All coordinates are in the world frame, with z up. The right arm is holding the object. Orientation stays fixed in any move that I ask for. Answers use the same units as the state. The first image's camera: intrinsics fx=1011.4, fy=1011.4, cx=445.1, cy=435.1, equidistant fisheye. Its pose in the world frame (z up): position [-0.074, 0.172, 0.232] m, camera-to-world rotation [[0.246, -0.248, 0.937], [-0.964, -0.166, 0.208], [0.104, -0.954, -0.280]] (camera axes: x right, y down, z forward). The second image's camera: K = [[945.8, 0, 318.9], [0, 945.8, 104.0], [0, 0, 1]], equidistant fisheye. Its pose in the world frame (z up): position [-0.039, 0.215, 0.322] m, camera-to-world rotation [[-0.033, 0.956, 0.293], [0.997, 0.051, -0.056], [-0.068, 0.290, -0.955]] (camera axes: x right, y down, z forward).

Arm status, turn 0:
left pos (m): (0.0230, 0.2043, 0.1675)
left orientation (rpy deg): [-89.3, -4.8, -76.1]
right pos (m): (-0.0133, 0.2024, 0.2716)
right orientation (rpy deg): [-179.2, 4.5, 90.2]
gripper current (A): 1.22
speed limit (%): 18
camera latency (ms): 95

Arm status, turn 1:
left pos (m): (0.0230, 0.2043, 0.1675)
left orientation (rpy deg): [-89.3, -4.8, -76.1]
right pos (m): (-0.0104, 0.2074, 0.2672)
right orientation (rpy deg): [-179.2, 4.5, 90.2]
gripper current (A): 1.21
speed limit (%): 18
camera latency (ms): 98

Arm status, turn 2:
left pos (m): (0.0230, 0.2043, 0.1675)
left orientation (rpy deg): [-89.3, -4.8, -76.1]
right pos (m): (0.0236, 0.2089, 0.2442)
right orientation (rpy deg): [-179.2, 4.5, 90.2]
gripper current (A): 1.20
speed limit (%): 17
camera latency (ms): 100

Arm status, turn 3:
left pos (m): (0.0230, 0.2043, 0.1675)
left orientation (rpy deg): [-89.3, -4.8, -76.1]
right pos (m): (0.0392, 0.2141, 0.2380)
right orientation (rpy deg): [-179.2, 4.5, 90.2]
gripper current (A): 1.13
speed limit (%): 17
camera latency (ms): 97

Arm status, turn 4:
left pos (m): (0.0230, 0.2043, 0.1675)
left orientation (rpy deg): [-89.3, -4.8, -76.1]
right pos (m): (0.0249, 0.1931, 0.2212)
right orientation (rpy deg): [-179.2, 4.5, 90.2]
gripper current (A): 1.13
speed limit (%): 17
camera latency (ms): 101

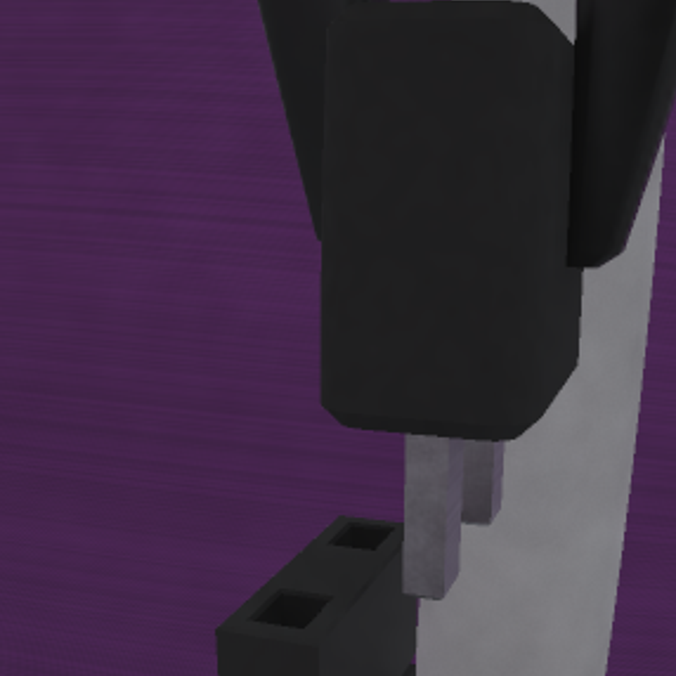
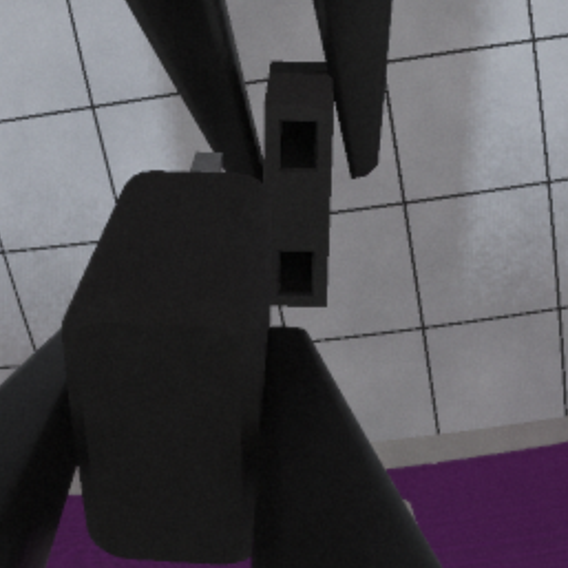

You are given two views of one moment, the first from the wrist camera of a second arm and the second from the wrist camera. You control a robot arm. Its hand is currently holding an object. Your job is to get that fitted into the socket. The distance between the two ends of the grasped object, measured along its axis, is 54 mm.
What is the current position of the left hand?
(0.0230, 0.2043, 0.1675)

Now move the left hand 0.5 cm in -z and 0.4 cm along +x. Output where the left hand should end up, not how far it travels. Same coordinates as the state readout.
(0.0270, 0.2043, 0.1625)

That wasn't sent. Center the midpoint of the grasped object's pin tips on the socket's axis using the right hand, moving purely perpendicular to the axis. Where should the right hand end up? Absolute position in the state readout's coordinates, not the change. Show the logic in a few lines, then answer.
Now at (0.0249, 0.1931, 0.2212)
Move by (-0.0034, 0.0132, -0.0010)
x: 0.0249 - 0.0034 = 0.0215
y: 0.1931 + 0.0132 = 0.2063
z: 0.2212 - 0.0010 = 0.2202
So: (0.0215, 0.2063, 0.2202)
